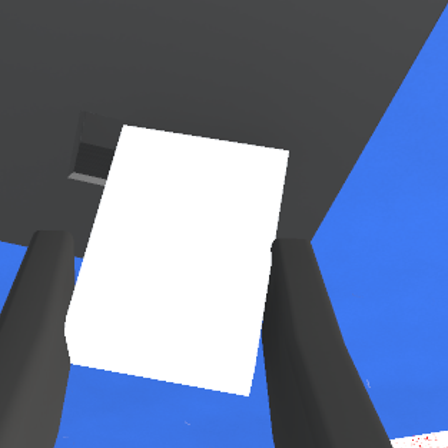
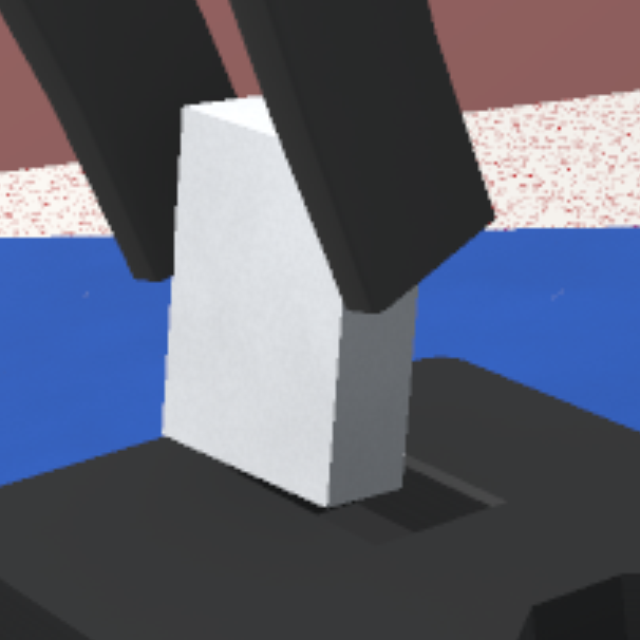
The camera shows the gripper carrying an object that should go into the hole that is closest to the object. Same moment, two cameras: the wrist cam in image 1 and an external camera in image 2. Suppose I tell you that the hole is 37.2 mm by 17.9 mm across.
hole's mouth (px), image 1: (165, 166)
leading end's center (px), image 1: (204, 158)
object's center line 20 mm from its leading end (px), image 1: (185, 241)
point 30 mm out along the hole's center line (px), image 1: (150, 279)
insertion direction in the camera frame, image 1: [0.08, -0.77, 0.64]
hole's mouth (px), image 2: (362, 483)
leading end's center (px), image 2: (280, 460)
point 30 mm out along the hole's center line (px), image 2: (338, 267)
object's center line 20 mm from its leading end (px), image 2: (290, 316)
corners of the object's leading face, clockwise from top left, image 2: (162, 434), (236, 416), (401, 488), (326, 508)
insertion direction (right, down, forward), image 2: [0.10, 0.97, 0.23]
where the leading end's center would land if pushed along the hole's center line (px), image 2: (283, 488)
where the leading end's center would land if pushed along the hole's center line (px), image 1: (205, 145)
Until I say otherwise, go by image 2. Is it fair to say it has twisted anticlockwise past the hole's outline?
Yes
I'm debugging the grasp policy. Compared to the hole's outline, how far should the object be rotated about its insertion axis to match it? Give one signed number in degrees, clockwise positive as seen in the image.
12°
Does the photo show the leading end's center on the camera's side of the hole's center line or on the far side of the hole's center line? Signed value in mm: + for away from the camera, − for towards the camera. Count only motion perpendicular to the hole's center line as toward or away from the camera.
1.7
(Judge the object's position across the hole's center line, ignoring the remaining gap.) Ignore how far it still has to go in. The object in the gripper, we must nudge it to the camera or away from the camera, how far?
To the camera, 1.7 mm.
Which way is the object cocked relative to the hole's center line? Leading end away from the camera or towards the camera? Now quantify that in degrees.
0 degrees
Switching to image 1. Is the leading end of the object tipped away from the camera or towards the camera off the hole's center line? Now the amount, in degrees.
8 degrees towards
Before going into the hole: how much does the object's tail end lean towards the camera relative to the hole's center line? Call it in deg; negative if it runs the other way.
-8
